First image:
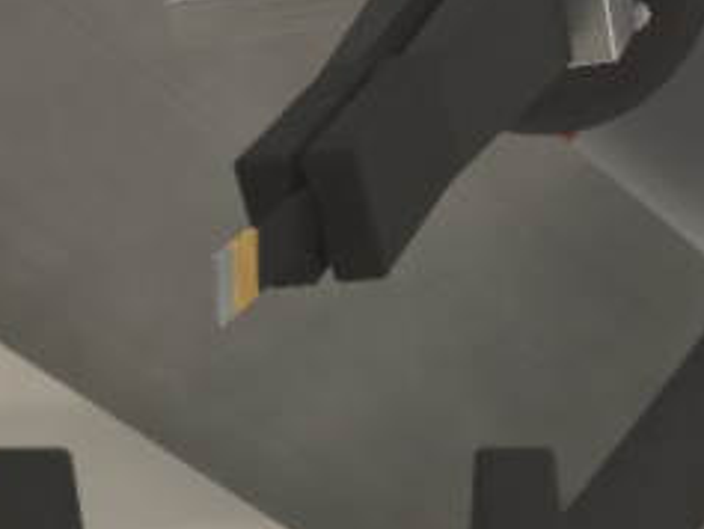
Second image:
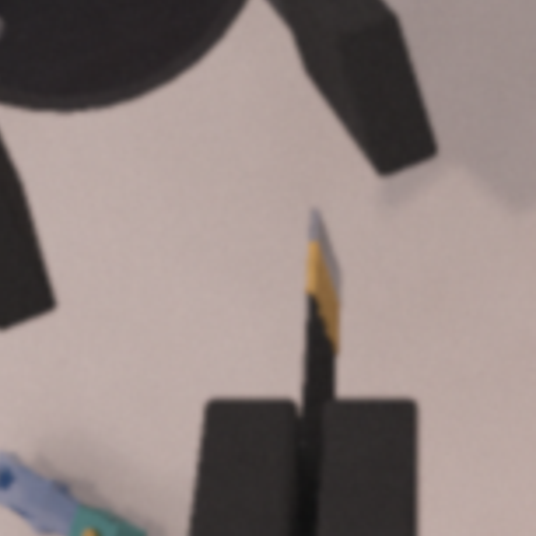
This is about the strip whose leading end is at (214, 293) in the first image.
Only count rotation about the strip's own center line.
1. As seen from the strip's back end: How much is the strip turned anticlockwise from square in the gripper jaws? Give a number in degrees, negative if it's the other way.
+13
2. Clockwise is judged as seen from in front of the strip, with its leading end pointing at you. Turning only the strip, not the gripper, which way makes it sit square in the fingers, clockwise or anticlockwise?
Anticlockwise
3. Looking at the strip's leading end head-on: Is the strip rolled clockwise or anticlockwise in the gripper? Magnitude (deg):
13° clockwise
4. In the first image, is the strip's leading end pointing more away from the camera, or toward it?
Toward
